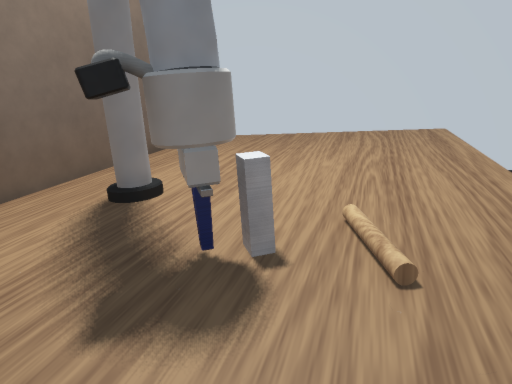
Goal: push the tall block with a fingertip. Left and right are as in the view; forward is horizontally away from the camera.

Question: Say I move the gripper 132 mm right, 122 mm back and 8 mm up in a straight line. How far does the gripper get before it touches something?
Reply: All the way
